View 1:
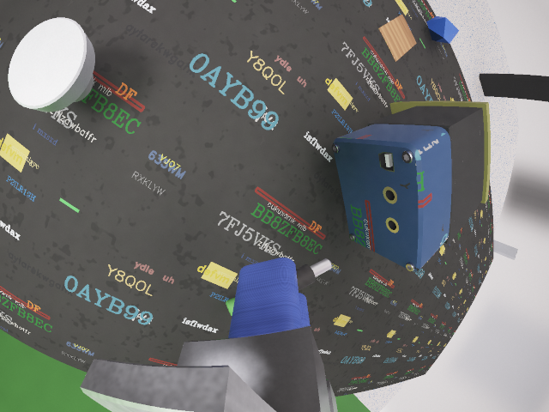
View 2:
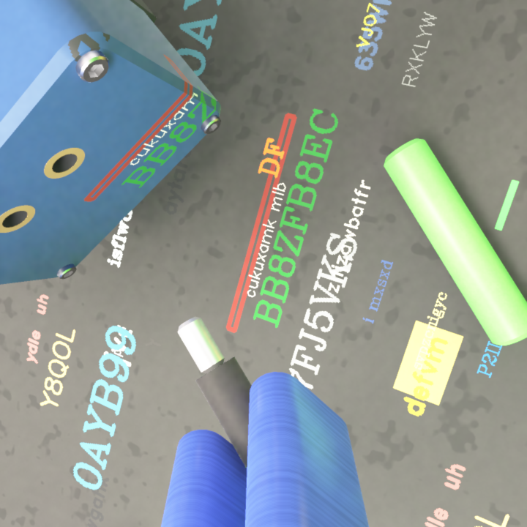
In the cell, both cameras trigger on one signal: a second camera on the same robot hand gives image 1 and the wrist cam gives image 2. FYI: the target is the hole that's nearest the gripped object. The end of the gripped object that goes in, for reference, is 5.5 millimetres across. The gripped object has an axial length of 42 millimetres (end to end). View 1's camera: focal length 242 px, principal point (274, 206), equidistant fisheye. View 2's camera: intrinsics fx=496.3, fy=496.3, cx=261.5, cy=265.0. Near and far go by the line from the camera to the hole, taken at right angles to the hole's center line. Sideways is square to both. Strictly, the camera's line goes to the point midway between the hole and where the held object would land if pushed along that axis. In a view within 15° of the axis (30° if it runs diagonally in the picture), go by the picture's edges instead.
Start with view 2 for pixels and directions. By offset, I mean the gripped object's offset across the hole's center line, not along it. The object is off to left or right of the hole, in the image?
Right
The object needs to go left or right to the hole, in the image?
Left
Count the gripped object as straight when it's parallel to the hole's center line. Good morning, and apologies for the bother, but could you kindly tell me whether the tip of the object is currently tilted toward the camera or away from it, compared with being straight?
Toward
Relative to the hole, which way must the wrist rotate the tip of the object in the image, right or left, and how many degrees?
Left, 6 degrees
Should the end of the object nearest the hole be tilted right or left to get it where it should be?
left
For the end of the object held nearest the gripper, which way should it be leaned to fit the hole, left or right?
right
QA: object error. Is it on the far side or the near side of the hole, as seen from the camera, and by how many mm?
Far side, 4 mm
